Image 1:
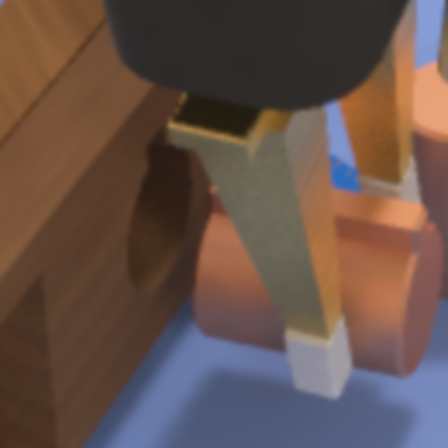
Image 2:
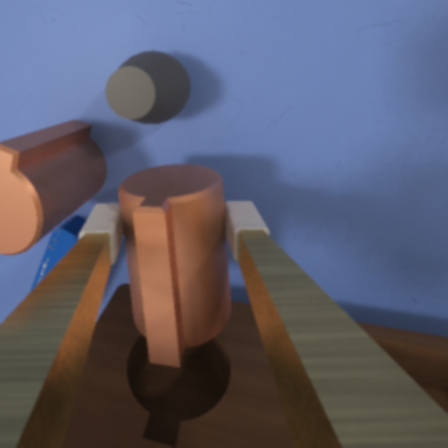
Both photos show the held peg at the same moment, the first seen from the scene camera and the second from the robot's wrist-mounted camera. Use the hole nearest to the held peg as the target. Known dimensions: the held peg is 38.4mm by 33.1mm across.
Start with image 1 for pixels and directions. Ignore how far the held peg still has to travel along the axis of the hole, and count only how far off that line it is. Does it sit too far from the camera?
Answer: Yes.
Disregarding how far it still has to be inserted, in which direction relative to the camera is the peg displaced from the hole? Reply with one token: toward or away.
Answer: away
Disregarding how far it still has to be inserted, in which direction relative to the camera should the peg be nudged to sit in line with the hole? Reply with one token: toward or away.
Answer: toward
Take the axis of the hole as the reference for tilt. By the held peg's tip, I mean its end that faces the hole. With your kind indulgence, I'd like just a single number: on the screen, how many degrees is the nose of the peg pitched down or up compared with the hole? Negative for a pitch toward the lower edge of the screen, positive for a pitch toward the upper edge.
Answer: -3°
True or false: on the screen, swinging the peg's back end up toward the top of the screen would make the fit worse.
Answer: True
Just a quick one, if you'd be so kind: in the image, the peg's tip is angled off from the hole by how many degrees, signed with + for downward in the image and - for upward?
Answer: +3°
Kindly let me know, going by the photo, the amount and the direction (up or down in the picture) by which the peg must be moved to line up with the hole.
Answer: Up, 6 mm
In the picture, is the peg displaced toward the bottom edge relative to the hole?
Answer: Yes
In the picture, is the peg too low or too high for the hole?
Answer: It's too low in the picture.
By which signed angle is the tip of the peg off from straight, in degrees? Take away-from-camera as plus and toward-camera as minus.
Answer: -4°
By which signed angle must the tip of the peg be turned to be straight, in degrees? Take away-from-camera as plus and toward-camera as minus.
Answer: +4°
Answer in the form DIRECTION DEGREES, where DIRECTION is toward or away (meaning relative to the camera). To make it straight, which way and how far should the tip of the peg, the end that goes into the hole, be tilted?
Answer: away 4
